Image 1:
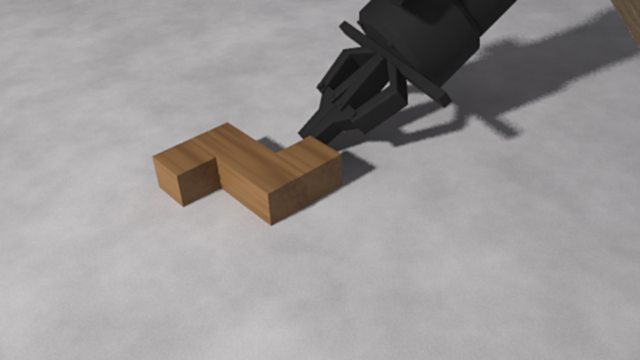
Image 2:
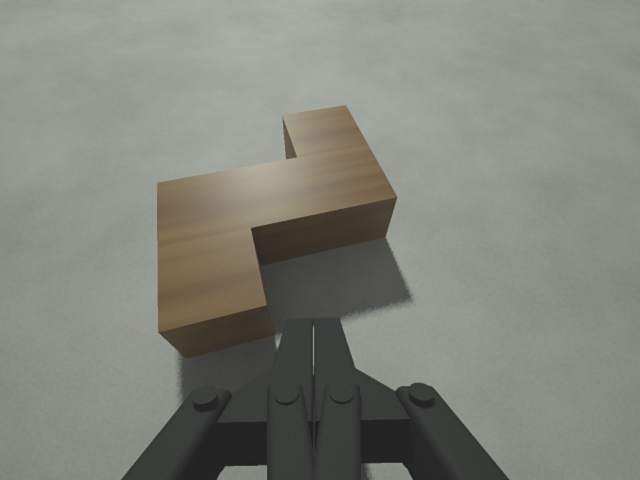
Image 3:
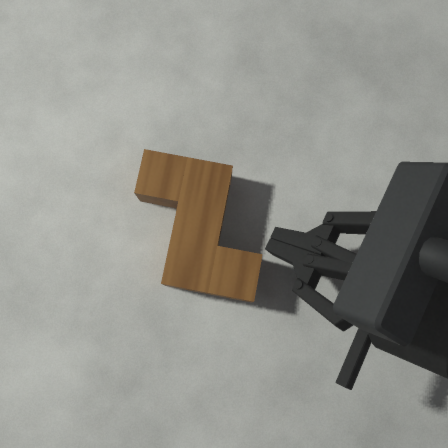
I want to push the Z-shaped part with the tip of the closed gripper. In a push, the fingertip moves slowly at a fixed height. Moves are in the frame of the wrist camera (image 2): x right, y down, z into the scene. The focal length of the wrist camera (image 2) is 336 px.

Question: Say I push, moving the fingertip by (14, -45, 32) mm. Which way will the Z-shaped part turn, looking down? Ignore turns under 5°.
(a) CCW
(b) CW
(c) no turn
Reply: a

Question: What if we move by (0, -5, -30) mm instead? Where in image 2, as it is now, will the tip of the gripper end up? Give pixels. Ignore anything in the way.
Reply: (310, 351)
